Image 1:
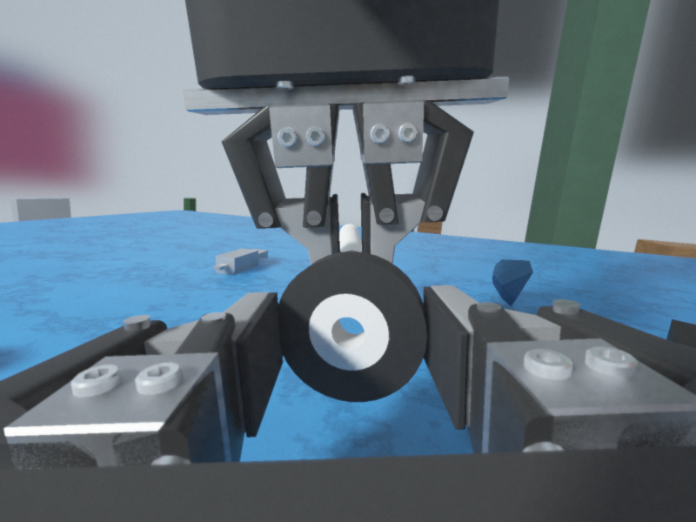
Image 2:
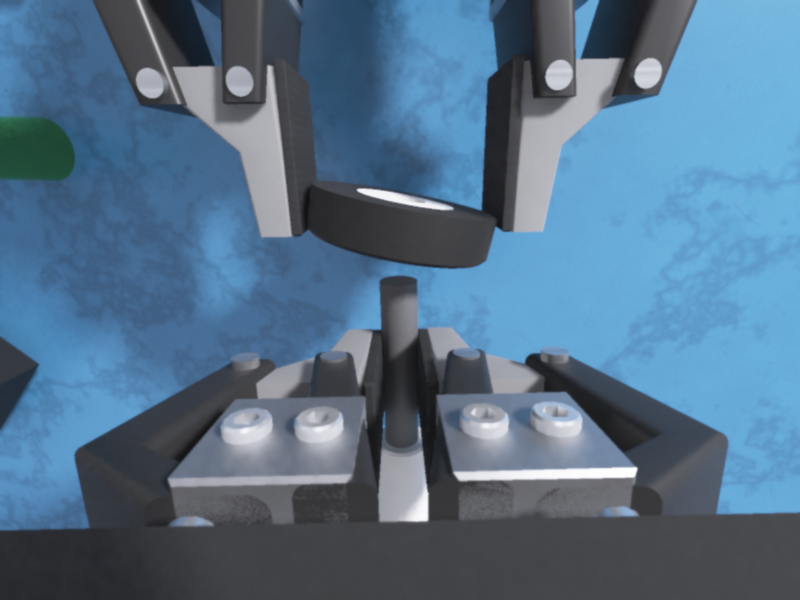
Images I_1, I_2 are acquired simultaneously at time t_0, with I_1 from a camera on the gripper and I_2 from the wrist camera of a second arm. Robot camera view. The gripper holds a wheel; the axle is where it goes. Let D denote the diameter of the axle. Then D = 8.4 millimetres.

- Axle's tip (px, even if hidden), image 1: [353, 295]
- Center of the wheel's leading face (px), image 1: [354, 319]
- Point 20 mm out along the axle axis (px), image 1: [355, 320]
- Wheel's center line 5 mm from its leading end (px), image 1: [351, 326]
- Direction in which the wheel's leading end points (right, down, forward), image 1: [0.20, -0.21, 0.96]
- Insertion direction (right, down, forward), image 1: [0.00, -0.21, 0.98]
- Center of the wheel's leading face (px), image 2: [397, 241]
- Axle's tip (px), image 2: [398, 280]
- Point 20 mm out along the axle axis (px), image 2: [396, 186]
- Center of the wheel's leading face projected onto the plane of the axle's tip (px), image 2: [398, 275]
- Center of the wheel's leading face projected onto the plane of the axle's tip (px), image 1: [353, 310]
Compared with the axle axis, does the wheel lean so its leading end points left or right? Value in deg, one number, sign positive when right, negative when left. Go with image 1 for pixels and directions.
+12
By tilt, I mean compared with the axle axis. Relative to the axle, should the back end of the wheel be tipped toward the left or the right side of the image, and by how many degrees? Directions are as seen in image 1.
Toward the right side, 12 degrees
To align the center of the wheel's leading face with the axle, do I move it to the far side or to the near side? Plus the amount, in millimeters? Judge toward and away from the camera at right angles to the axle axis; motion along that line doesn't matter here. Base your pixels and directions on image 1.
5 mm to the near side
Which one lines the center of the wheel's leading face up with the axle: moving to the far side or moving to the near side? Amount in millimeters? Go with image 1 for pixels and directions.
5 mm to the near side
